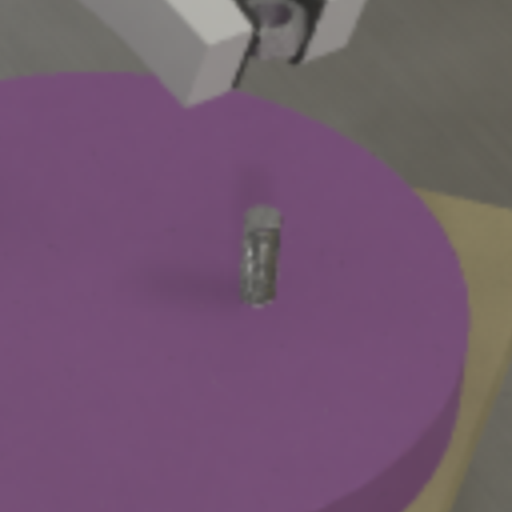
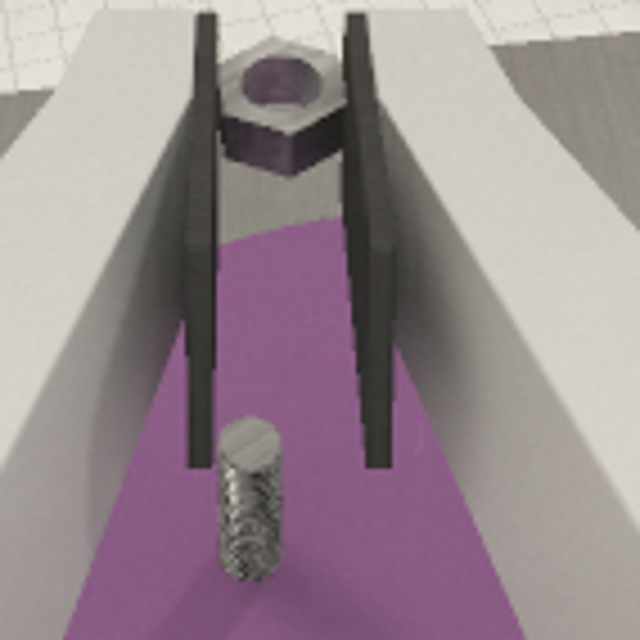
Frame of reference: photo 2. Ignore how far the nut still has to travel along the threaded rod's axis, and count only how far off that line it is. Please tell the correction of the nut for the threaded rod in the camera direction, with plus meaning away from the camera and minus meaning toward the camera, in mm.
-1.2 mm

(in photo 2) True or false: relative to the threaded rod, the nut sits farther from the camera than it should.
True

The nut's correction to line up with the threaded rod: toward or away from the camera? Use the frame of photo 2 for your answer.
Toward

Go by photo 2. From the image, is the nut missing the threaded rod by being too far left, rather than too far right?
No

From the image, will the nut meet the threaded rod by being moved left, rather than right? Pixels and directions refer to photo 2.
Yes

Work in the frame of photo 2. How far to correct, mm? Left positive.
2.3 mm
